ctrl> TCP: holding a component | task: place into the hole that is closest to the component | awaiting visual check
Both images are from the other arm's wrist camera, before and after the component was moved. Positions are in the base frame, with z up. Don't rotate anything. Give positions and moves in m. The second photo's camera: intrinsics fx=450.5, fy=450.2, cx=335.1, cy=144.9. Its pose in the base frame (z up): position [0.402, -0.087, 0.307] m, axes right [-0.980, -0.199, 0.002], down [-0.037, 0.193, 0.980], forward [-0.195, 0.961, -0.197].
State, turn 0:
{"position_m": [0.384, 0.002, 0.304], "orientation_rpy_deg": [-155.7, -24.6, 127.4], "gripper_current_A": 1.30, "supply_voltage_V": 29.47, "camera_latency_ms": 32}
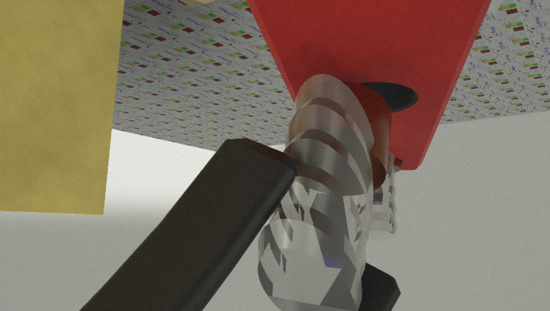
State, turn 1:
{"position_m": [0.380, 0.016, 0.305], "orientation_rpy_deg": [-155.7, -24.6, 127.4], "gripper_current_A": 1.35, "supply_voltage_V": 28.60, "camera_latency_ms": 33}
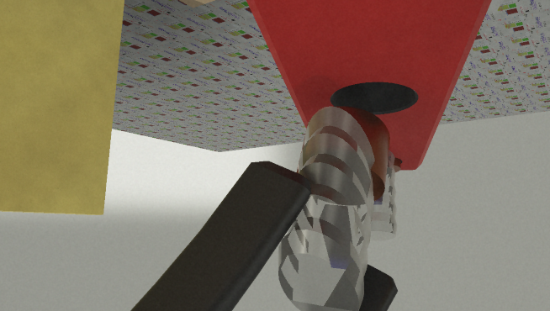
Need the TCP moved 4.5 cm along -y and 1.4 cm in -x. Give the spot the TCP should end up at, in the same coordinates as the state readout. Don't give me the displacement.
[0.366, -0.029, 0.305]

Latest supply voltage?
28.60 V

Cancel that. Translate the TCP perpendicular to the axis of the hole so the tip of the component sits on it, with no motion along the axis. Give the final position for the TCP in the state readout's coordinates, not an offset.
[0.373, 0.014, 0.305]
